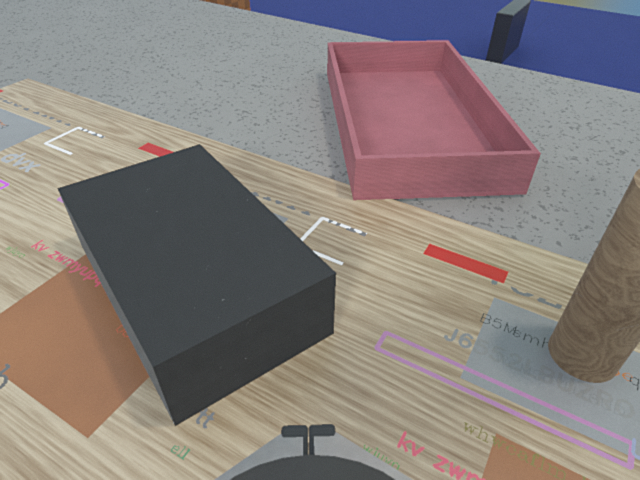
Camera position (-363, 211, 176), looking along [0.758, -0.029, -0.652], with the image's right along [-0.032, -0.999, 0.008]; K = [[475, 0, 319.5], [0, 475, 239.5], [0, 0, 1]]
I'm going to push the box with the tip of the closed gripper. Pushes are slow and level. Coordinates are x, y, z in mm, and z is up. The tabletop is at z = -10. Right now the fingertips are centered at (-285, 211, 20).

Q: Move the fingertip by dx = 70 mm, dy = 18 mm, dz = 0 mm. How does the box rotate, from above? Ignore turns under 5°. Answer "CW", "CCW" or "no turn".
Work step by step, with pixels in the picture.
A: The push goes from (308, 437) to (265, 288).
In the picture, it goes mostly up.
The center of mass is at (189, 258). Projected to the push's height, it's at (186, 243).
The push's line passes right of the center of mass.
Pushing up, right of the center of mass, turns it counterclockwise.
Answer: CCW
